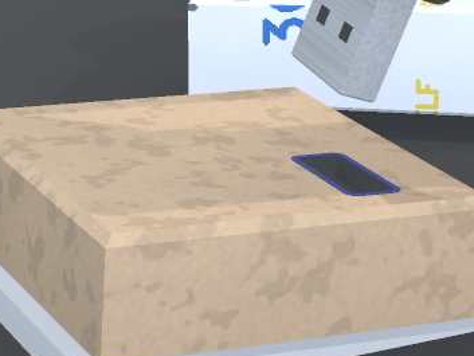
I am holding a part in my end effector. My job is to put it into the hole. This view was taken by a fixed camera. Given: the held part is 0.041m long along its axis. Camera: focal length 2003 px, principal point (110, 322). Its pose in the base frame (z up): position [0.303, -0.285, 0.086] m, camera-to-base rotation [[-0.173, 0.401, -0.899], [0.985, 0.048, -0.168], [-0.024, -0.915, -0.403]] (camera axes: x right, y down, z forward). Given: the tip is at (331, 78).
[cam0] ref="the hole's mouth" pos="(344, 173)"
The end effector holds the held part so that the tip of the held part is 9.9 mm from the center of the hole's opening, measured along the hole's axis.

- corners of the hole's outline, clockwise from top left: (296, 158), (337, 154), (395, 190), (352, 194)
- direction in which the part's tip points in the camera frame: [-0.34, 0.88, 0.34]
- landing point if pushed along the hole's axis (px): (323, 168)
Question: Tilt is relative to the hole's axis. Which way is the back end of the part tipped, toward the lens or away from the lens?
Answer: Away from the lens
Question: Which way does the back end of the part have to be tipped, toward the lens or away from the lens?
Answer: Toward the lens
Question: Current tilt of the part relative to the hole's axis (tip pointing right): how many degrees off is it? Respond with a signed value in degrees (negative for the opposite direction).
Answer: -17
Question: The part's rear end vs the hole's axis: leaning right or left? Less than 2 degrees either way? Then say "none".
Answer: right
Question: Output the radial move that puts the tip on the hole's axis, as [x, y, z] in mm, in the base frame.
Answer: [1.2, 2.3, -0.1]
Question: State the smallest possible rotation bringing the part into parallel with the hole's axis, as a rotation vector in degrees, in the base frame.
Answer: [17, 4, 0]
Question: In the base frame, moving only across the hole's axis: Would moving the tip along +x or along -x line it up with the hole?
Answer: +x
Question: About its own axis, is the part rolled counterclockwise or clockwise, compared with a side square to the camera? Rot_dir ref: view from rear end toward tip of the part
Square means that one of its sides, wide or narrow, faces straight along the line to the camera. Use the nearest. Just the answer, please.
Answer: counterclockwise
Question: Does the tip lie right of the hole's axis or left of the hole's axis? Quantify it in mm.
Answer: left, 2 mm
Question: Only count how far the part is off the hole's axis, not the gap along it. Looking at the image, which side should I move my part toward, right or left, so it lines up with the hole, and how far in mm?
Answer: Right, 2 mm
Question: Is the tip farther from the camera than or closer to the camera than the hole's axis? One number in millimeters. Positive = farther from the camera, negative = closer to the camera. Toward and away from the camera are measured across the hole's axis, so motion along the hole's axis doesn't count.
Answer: 1
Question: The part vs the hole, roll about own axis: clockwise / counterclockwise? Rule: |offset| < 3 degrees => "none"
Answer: none
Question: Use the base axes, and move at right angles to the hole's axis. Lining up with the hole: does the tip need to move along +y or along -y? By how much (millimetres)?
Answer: +y, 2 mm
